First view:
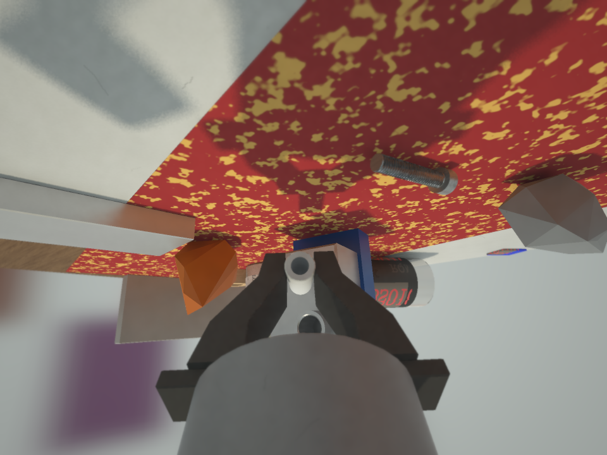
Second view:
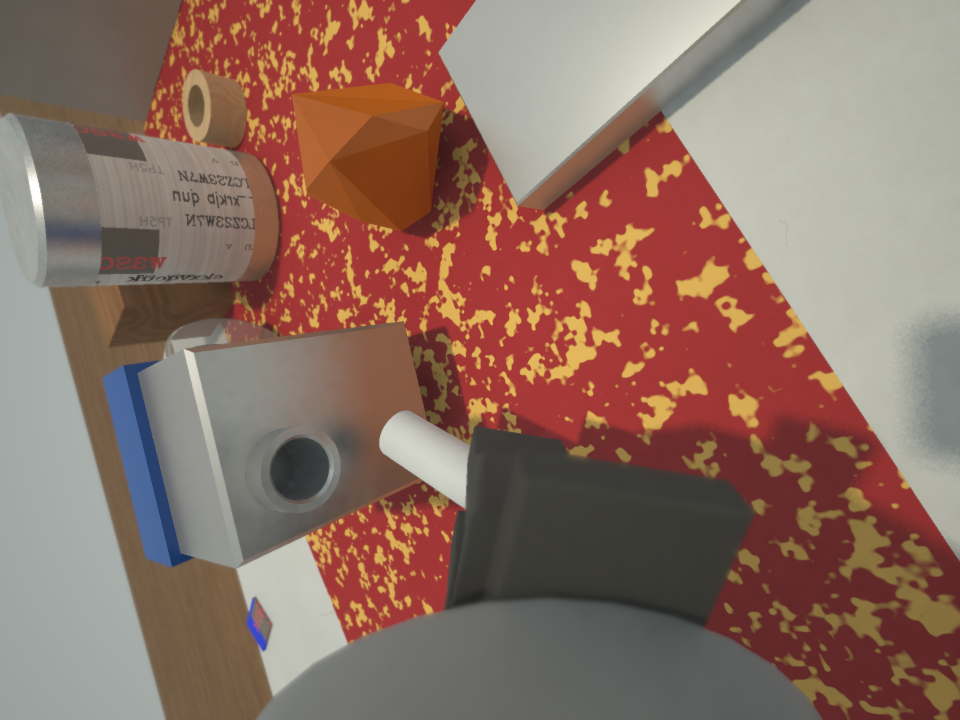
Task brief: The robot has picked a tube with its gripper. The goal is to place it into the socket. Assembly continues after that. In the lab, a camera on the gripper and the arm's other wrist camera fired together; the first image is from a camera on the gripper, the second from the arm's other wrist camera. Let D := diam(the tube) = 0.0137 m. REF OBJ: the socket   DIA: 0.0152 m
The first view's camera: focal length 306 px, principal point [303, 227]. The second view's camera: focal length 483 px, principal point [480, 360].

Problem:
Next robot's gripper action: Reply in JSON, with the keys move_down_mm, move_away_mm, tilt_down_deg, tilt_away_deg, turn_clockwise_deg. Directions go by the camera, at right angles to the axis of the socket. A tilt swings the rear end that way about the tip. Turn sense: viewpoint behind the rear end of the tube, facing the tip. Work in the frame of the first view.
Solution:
{"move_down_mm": 26.2, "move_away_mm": -4.2, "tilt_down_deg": 4, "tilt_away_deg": 30, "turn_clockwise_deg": 0}
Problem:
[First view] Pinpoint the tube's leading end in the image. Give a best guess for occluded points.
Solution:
[300, 283]
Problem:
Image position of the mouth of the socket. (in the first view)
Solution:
[309, 328]
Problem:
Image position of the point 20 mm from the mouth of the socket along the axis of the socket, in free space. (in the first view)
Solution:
[291, 329]
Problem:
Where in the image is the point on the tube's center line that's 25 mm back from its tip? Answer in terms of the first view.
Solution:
[300, 276]
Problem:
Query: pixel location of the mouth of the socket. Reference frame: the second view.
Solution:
[303, 468]
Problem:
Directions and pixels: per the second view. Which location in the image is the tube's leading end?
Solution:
[398, 433]
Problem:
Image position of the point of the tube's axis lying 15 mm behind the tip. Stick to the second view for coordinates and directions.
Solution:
[436, 457]
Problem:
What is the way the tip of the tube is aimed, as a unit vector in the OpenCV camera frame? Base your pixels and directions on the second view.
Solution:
[-0.76, -0.34, 0.55]
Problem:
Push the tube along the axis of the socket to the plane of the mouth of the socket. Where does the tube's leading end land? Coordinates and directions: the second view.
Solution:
[386, 434]
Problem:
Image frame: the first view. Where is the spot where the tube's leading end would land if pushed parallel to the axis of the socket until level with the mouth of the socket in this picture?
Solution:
[305, 284]
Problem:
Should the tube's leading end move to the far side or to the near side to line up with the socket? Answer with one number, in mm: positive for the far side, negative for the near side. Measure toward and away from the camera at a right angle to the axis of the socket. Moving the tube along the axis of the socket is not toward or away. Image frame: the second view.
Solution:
-25.5
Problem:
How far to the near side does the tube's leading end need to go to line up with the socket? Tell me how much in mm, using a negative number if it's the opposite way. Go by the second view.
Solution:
25.5
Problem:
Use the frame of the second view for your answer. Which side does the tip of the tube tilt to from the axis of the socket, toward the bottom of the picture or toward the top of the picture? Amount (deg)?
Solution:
up, 29 degrees
